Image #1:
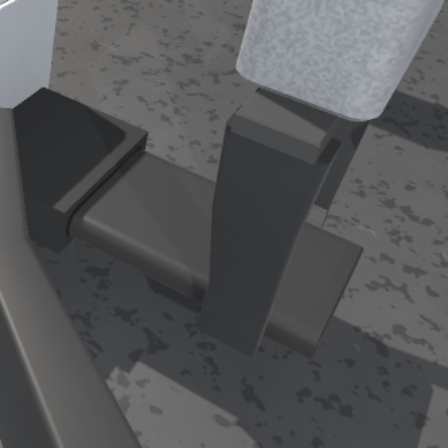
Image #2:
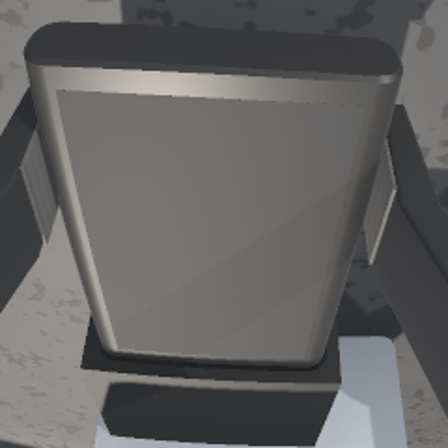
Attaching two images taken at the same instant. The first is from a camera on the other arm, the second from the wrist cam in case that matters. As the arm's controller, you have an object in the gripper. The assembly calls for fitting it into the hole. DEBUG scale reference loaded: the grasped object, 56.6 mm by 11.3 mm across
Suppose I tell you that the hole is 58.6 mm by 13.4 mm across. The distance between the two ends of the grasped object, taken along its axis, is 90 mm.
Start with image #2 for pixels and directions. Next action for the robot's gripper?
It's lined up and straight, so guide it straight in.
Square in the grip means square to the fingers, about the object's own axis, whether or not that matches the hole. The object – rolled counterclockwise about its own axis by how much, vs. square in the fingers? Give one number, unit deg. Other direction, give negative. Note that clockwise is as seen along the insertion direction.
0
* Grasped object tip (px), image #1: (106, 189)
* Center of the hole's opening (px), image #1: (106, 189)
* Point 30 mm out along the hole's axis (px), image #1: (176, 222)
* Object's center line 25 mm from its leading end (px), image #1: (164, 217)
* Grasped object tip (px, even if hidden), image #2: (211, 344)
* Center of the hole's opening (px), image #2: (211, 345)
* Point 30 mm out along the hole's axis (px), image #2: (210, 281)
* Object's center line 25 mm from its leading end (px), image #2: (211, 293)
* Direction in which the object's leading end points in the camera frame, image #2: [-0.08, 0.76, 0.64]
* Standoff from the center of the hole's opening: 0 mm
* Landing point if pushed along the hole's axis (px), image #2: (211, 345)
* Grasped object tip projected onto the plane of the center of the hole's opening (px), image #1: (106, 189)
